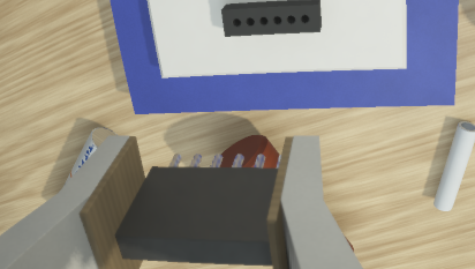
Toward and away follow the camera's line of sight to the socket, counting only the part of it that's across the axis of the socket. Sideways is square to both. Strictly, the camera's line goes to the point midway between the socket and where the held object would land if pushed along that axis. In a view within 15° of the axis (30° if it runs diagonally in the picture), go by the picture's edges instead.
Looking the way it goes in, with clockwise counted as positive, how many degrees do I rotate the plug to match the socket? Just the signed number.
-2
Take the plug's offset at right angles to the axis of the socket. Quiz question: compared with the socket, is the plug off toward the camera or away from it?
Away from it
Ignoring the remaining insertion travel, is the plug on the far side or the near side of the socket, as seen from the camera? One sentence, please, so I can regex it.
It is on the far side.
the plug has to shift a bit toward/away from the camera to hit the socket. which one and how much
toward, 3 mm
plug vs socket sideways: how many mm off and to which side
5 mm, right
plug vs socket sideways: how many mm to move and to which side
5 mm, left
